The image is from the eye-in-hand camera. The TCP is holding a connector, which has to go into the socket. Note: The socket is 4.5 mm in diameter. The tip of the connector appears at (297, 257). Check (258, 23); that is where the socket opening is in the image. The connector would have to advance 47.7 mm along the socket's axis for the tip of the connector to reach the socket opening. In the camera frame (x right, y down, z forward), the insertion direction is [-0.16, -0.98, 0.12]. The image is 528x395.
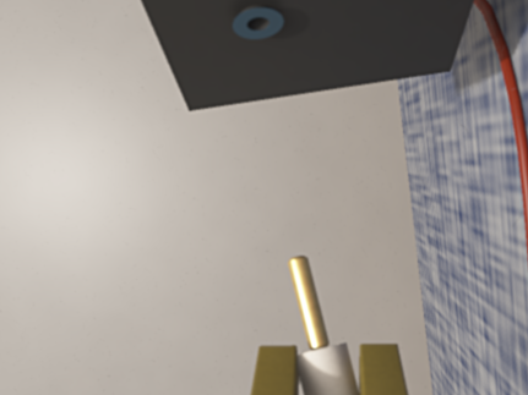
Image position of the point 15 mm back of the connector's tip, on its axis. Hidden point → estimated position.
(316, 333)
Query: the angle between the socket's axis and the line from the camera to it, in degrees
57 degrees
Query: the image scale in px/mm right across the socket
5.1
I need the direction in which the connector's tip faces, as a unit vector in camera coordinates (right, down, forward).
[-0.24, -0.97, -0.02]
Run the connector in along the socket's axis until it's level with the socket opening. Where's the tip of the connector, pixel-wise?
(259, 25)
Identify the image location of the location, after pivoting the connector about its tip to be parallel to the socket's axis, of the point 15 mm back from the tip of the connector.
(309, 334)
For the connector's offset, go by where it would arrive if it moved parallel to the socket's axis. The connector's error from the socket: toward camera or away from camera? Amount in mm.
Away from camera, 1 mm.
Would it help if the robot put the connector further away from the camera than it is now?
No
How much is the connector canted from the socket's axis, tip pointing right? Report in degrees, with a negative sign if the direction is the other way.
-5
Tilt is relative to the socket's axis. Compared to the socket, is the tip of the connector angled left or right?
Left.
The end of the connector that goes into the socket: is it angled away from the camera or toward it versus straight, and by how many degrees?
Toward the camera, 7°
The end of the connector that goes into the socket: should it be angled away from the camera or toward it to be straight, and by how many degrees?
Away from the camera, 7°
